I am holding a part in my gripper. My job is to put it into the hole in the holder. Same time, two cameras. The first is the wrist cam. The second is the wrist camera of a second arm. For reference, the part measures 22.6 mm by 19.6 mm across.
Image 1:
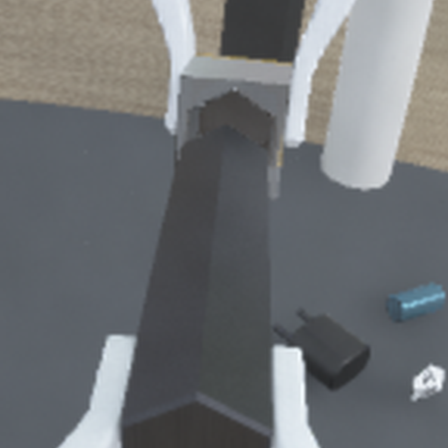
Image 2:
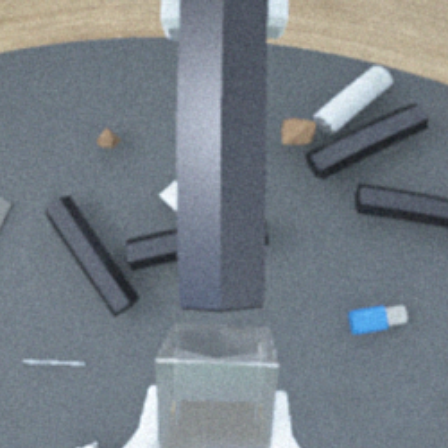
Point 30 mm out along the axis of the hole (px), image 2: [226, 213]
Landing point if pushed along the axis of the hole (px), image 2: [221, 335]
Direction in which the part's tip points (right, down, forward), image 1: [-0.03, -0.65, 0.76]
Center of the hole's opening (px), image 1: [229, 139]
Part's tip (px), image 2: [222, 304]
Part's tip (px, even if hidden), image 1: [223, 168]
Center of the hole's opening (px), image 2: [219, 340]
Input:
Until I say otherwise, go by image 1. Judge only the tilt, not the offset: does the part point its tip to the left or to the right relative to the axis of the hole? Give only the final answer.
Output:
Left
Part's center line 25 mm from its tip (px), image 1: [217, 217]
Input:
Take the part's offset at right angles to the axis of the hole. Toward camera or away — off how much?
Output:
4.6 mm away from the camera.
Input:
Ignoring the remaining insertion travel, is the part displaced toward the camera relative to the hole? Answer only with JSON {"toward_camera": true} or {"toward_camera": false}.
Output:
{"toward_camera": false}
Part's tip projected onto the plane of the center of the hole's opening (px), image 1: [226, 157]
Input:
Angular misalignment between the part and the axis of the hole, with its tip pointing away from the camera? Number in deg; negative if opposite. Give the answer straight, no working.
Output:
-2.0
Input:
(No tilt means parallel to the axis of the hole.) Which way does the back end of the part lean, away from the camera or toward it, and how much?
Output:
Away from the camera, 2.0 degrees.
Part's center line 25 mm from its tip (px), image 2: [221, 201]
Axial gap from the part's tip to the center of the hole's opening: 0.0078 m
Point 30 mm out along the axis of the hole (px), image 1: [214, 184]
